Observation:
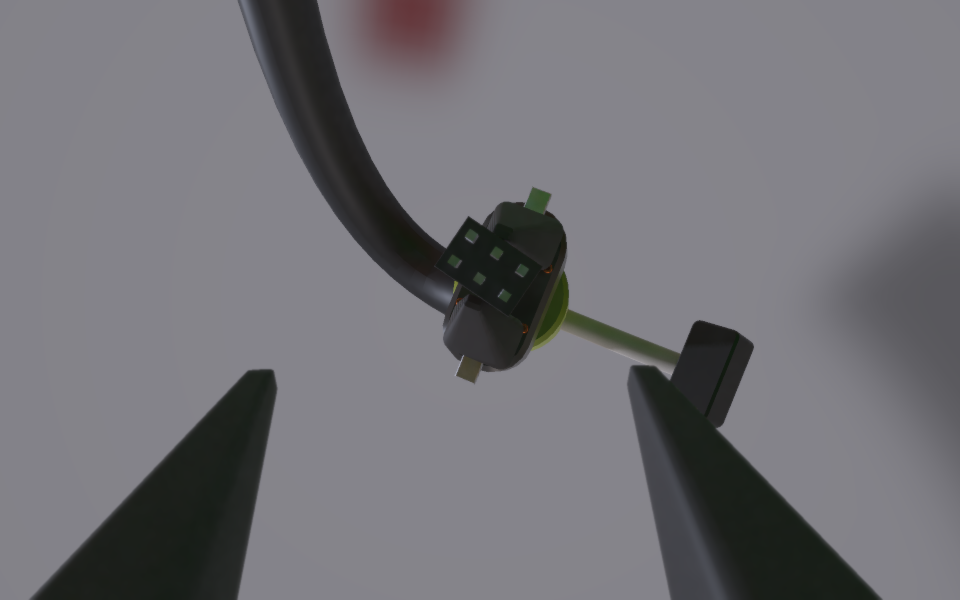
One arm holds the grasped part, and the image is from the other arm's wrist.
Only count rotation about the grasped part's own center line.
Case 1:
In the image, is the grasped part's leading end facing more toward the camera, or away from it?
Toward
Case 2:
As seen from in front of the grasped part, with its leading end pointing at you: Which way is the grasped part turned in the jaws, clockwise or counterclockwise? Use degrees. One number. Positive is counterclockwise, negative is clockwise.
-12.2
